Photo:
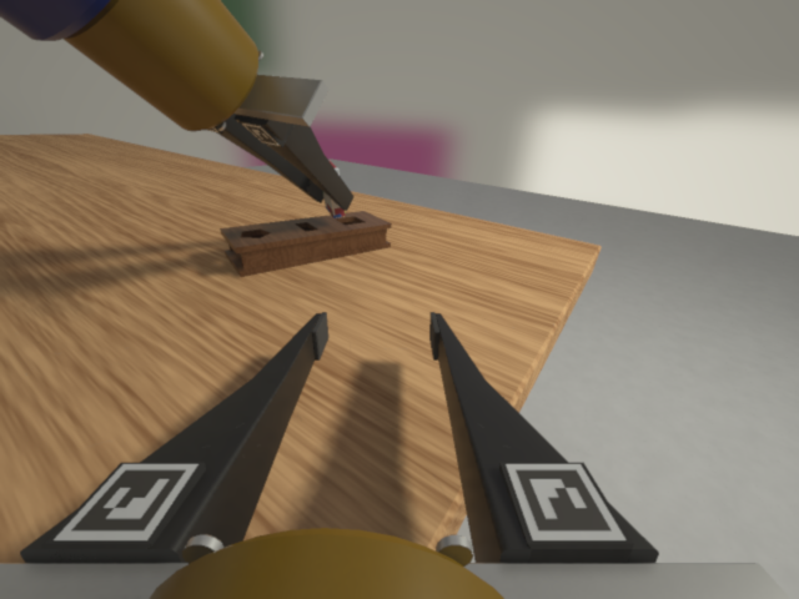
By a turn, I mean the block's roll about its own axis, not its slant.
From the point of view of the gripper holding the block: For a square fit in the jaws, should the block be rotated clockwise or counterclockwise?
Counterclockwise

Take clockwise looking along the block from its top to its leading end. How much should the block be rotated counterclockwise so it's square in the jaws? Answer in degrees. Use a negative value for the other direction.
30

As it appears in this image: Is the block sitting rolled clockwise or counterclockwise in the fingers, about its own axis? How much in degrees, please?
Clockwise, 30°

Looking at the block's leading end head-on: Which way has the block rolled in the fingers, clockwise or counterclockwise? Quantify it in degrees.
Counterclockwise, 30°
